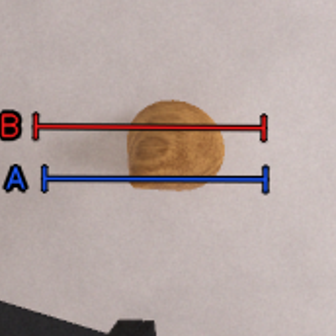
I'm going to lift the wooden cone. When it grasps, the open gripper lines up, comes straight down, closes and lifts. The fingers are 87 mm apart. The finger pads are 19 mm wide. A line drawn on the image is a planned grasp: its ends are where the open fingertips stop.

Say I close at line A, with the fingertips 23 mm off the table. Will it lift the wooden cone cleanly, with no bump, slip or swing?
Yes.
